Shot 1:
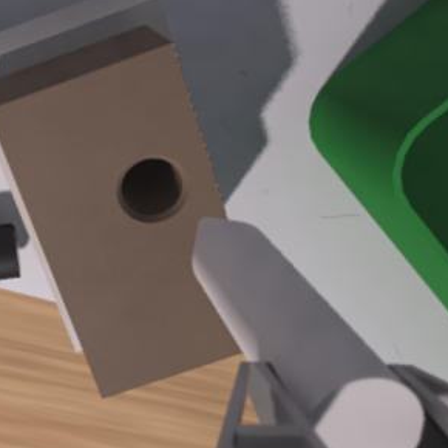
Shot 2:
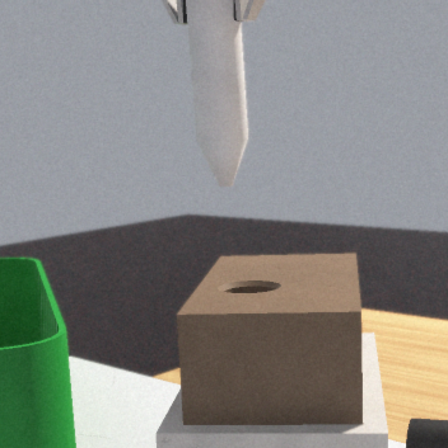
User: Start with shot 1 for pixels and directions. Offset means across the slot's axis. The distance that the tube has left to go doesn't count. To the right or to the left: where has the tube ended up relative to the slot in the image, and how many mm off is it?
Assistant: To the right, 3.8 mm

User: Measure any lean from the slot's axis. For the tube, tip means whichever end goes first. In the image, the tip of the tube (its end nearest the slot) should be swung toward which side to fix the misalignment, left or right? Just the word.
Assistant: right

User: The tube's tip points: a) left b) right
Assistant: a

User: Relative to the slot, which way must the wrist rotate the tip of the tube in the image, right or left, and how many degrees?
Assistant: Right, 2 degrees

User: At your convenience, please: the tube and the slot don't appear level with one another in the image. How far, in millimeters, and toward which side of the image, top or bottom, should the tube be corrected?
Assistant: Toward the bottom, 5.2 mm
